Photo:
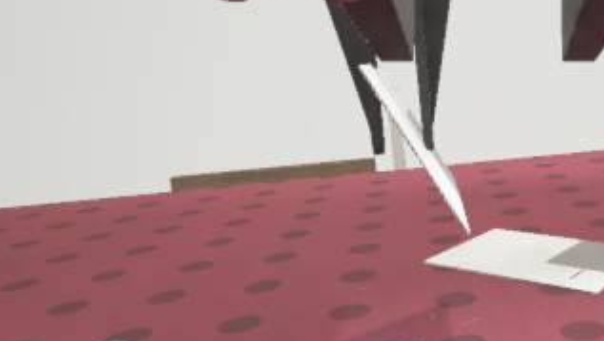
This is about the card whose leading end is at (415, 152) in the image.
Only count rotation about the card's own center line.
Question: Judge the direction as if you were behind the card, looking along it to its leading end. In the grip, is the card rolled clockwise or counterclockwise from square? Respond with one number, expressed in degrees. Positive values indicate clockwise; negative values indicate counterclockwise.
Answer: +27

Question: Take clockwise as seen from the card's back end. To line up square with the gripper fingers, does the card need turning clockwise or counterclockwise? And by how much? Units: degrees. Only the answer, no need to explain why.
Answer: 27° counterclockwise

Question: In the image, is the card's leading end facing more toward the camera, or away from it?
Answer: toward
